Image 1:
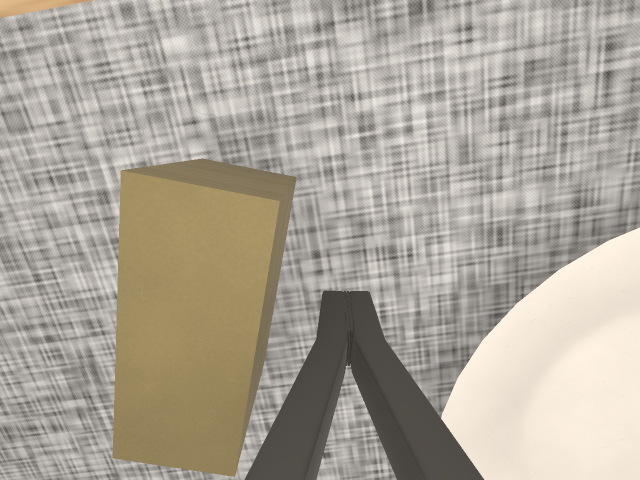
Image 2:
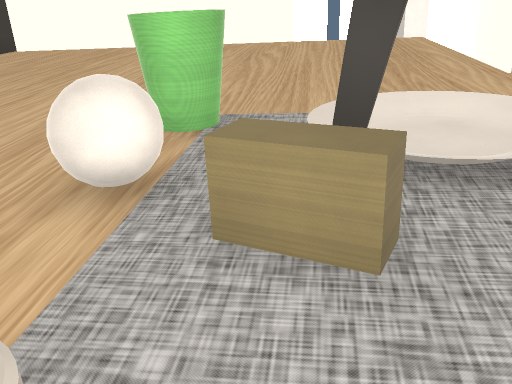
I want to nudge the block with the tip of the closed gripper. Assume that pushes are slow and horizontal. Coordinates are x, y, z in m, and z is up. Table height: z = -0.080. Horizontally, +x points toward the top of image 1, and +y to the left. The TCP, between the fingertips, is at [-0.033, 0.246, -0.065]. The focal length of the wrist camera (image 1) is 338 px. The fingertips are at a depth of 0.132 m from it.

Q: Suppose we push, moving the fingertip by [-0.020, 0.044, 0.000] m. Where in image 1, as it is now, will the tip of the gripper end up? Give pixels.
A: [235, 352]

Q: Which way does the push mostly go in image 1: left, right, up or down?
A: left

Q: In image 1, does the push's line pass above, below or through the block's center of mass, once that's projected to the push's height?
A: Below it

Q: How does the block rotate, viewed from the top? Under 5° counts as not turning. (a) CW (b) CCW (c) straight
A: a

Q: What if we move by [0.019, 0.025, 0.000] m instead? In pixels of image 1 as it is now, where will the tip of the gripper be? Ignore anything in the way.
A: [279, 261]

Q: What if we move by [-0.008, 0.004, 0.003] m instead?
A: [334, 330]
